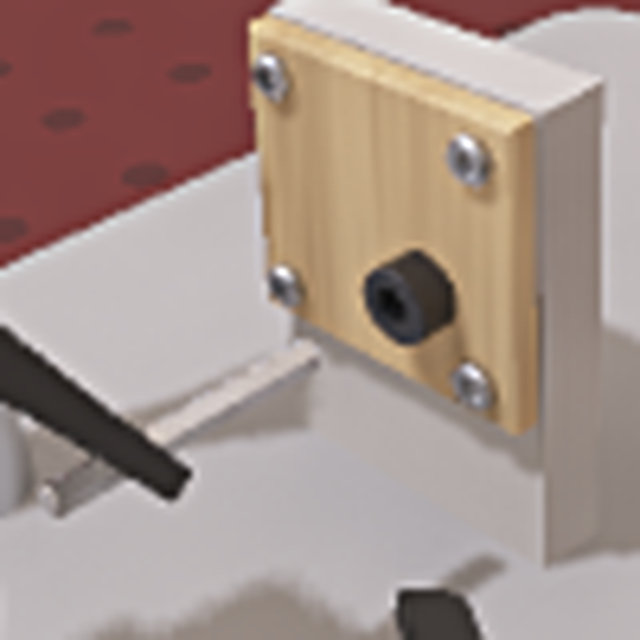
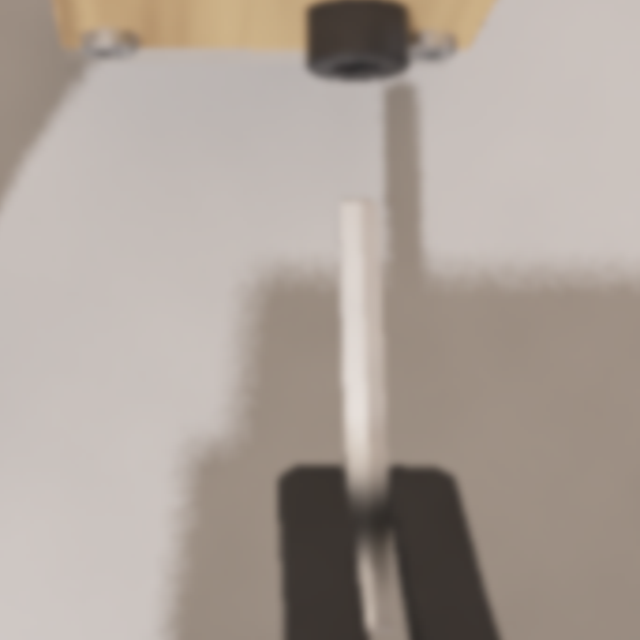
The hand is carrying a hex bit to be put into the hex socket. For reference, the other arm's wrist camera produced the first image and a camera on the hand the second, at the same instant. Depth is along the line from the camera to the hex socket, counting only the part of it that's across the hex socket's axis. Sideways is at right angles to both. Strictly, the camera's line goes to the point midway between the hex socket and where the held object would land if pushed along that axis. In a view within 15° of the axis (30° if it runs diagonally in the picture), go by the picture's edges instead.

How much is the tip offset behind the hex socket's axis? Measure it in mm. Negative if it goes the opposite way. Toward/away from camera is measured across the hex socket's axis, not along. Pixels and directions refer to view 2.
0.2
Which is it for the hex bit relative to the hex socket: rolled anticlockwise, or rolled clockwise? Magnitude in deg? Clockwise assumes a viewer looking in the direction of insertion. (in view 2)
Hard to tell from this view: somewhere between 29 degrees clockwise and 11 degrees anticlockwise. I'd look again from closer, or from another side.
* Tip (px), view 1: x=311, y=353
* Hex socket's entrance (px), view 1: x=391, y=308
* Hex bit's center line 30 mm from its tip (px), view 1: x=118, y=463
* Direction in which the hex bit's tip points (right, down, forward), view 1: [0.80, -0.34, 0.50]
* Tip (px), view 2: x=358, y=201
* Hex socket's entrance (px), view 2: x=358, y=69
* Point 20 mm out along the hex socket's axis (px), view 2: x=363, y=269
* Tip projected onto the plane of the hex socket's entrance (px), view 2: x=355, y=70
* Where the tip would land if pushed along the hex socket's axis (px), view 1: x=389, y=309
